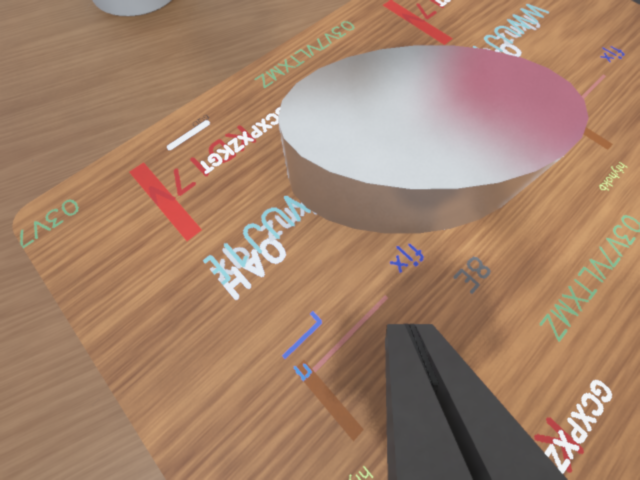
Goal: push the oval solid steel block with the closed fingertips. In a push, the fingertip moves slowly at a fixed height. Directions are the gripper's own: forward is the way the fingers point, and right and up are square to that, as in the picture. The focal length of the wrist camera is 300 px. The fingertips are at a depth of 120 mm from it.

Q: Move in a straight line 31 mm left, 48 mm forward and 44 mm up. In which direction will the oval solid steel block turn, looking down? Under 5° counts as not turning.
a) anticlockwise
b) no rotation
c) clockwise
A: c

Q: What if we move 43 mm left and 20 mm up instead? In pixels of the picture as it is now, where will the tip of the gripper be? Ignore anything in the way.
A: (299, 288)

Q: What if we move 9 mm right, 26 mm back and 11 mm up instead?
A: (464, 362)

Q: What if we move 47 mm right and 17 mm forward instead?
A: (502, 302)

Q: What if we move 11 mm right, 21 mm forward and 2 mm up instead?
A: (420, 292)
